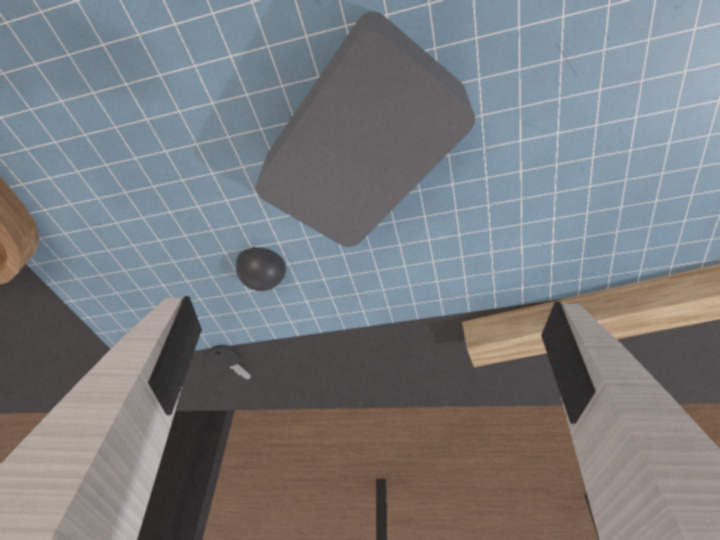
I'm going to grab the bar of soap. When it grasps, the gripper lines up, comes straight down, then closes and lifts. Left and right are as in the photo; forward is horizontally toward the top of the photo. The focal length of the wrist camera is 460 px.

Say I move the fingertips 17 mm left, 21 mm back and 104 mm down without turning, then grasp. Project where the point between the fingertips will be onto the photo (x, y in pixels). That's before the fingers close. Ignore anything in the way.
[337, 187]

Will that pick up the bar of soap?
Yes.

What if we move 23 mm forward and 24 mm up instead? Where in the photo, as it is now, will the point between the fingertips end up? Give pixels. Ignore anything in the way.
[372, 326]

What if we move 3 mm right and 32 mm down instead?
[380, 247]

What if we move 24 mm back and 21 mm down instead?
[369, 316]

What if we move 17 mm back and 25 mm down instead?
[370, 295]
